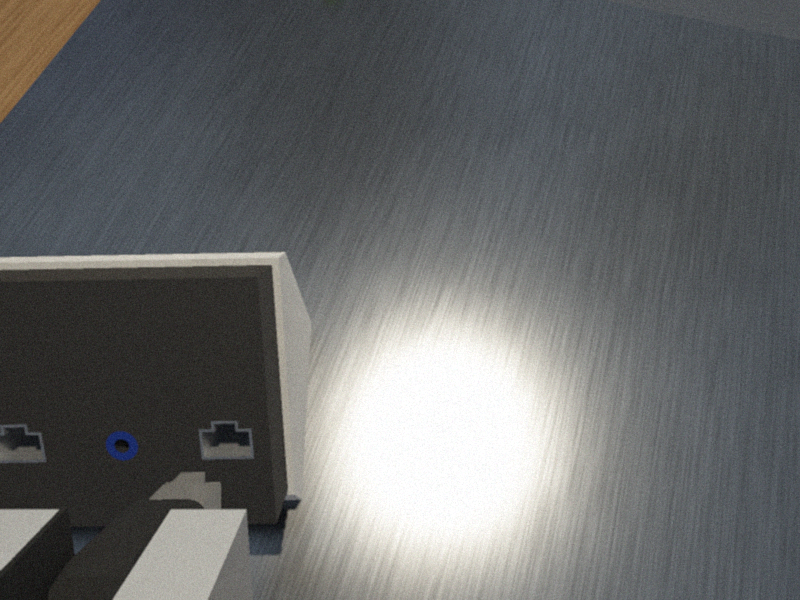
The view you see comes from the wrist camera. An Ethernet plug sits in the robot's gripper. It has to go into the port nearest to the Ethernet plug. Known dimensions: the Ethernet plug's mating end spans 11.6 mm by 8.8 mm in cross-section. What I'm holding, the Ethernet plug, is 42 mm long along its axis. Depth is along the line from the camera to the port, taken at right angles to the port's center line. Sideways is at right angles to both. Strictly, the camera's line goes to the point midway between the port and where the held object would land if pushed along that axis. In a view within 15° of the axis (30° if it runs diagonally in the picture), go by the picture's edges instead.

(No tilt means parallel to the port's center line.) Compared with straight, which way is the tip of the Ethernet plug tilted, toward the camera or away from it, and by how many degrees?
Away from the camera, 10°
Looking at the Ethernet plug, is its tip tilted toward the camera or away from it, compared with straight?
away
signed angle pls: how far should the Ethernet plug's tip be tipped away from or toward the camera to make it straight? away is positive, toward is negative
-10°
